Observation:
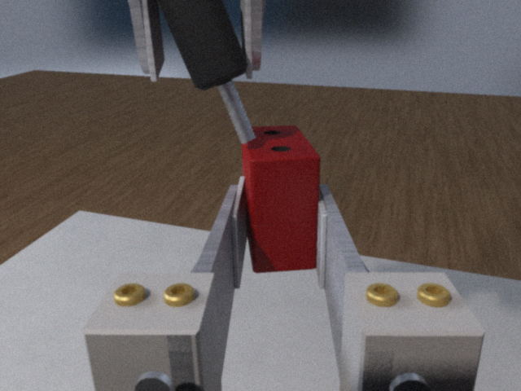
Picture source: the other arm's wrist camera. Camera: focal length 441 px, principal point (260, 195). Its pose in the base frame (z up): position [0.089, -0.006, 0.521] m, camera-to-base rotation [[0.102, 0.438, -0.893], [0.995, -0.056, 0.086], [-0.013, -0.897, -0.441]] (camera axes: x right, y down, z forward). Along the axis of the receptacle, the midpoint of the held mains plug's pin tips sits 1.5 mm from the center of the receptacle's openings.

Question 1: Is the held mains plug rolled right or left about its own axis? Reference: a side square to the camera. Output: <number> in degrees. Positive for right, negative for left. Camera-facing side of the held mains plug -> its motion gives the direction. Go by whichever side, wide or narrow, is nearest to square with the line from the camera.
-1

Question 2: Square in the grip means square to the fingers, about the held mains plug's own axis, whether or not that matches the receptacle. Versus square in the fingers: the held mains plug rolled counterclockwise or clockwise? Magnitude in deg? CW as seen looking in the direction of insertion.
1° clockwise

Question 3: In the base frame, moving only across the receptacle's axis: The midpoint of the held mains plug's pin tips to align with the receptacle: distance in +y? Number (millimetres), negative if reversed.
8.6

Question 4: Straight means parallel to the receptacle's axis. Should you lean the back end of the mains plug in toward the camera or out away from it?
toward

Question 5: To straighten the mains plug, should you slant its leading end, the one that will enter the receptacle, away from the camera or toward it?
away

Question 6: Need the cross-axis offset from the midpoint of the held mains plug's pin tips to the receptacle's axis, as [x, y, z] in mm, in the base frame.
[0.9, 8.6, 0.1]

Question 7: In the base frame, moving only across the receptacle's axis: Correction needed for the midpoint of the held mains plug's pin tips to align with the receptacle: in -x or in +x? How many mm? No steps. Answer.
0.9 mm +x

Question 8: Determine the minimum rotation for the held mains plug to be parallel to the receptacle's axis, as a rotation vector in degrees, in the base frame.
[-20, 5, -1]

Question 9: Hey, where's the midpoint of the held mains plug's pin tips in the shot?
(247, 135)

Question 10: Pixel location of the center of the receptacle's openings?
(276, 140)

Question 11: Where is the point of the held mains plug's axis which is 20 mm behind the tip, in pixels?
(221, 72)

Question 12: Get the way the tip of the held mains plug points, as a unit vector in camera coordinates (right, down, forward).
[0.37, 0.88, 0.31]

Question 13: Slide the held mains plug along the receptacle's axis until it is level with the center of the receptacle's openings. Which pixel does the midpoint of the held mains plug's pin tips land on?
(247, 140)
